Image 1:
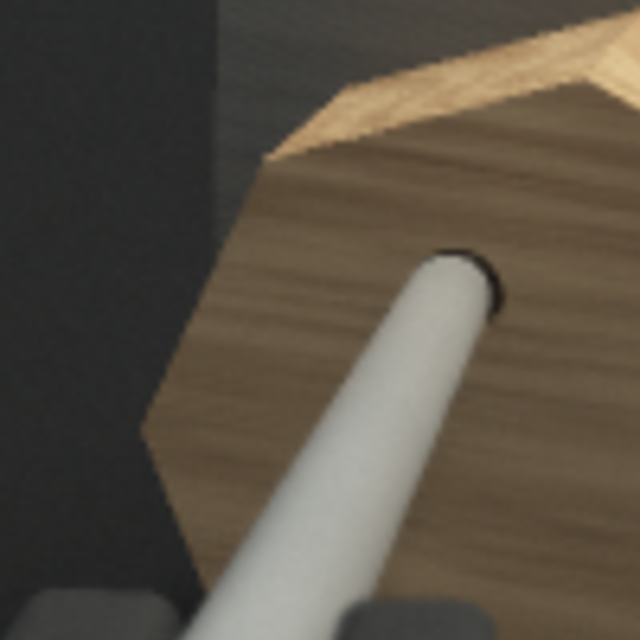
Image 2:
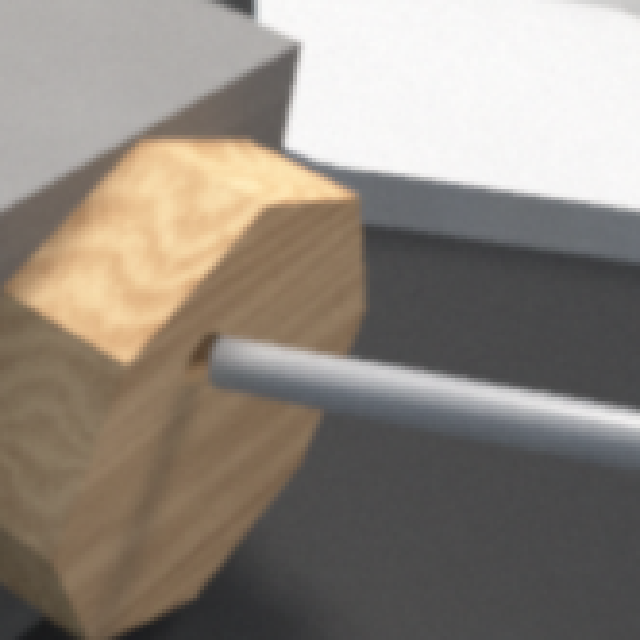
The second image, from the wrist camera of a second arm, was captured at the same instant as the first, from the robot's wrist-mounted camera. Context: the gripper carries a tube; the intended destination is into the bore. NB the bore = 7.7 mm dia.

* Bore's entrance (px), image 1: [458, 293]
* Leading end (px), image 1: [448, 296]
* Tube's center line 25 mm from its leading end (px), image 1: [420, 350]
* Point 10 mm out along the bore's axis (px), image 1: [422, 337]
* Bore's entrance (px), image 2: [202, 358]
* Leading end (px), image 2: [220, 363]
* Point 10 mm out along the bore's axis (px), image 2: [262, 392]
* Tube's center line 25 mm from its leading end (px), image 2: [394, 395]
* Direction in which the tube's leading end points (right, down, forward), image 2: [-0.86, -0.16, 0.48]
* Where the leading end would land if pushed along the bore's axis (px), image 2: [203, 353]
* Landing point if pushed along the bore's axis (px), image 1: [458, 284]
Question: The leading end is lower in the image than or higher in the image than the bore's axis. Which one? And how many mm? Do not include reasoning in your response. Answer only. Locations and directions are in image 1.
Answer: 0.8 mm higher
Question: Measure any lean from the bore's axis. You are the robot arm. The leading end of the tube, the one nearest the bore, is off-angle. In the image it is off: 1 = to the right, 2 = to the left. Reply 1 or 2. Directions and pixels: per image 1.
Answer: 2
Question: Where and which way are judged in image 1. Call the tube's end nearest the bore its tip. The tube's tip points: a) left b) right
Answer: a
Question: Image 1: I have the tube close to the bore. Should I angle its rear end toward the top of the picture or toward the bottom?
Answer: Bottom
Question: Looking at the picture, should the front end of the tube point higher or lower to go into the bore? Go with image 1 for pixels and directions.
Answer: higher
